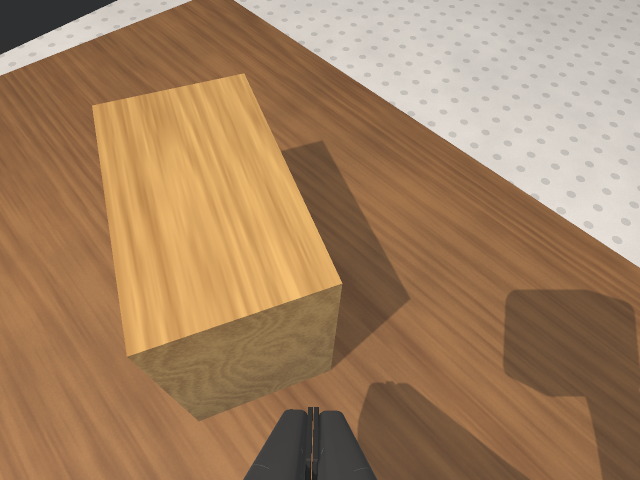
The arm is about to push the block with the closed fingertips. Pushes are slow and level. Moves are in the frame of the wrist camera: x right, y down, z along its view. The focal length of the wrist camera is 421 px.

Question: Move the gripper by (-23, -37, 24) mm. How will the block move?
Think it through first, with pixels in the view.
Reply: The push goes from (312, 433) to (243, 284).
In the view, it goes mostly up.
The center of mass is at (221, 249). Projected to the push's height, it's at (208, 211).
The push's line passes through the center of mass.
Pushing up, through the center of mass, slides it with almost no turn.
Answer: It slides along with almost no turn.
